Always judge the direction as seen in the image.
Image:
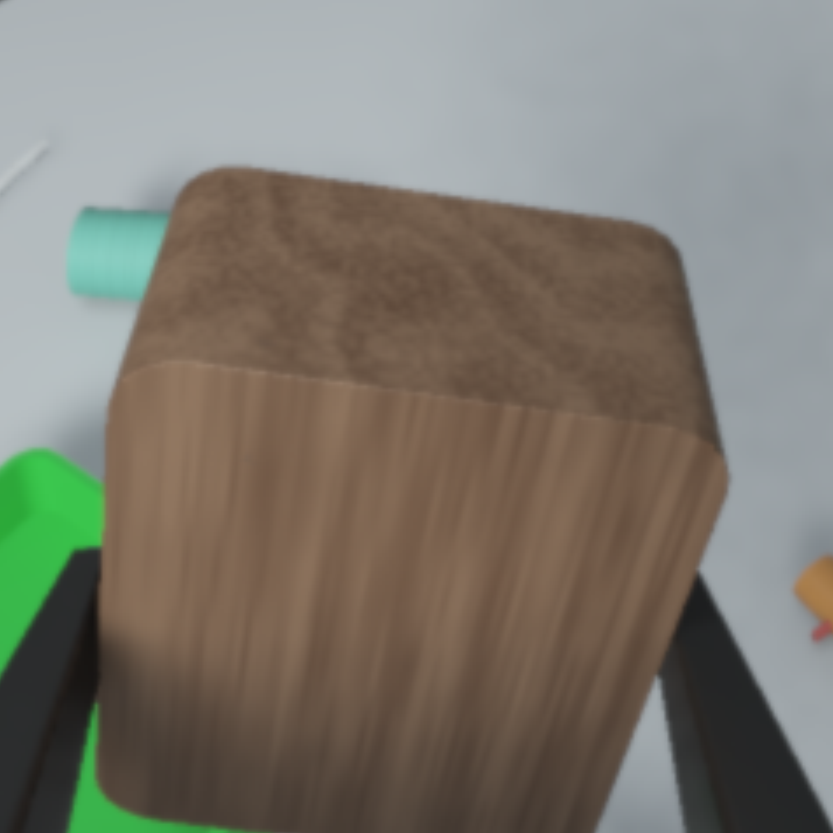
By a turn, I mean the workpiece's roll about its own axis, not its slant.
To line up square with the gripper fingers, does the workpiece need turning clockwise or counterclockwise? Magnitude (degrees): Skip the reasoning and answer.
8° counterclockwise
